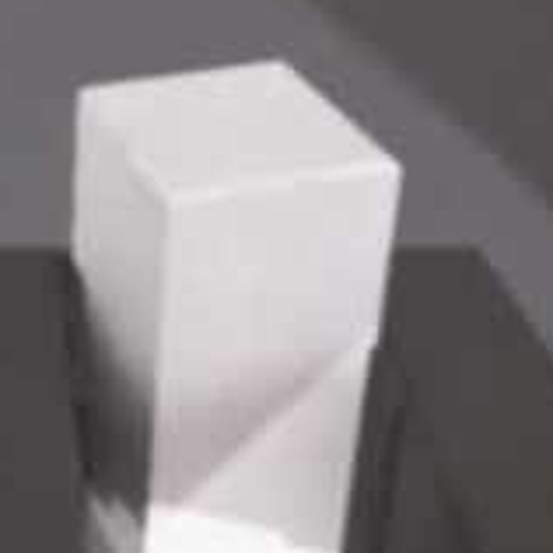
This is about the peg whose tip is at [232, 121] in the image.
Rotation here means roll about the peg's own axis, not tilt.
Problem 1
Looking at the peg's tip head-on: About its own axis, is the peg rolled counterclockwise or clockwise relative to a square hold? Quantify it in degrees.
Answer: 17° counterclockwise

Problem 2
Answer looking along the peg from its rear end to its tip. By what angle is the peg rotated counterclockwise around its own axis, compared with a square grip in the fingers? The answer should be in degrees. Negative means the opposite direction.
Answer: -17

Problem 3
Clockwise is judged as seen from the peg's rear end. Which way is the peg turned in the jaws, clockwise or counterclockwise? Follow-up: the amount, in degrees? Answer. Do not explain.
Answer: 17° clockwise

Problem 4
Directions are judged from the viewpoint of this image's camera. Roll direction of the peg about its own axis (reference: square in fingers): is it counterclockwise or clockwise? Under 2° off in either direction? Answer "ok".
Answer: Counterclockwise

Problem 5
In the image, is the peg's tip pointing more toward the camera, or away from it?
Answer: Toward
